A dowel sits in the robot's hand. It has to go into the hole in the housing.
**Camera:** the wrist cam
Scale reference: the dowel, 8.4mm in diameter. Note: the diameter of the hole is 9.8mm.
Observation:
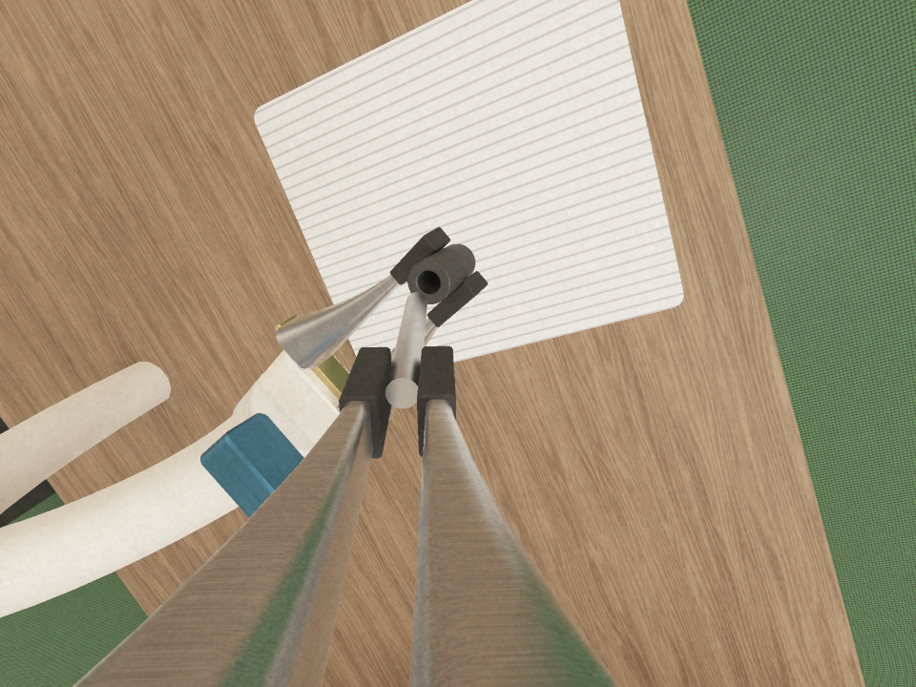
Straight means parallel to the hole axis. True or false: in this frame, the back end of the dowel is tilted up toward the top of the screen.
False

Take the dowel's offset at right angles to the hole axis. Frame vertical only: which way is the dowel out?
Toward the bottom

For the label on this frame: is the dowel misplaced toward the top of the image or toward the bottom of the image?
Bottom

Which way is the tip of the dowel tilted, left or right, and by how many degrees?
Left, 17 degrees

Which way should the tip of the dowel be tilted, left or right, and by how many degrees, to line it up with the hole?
Right, 17 degrees
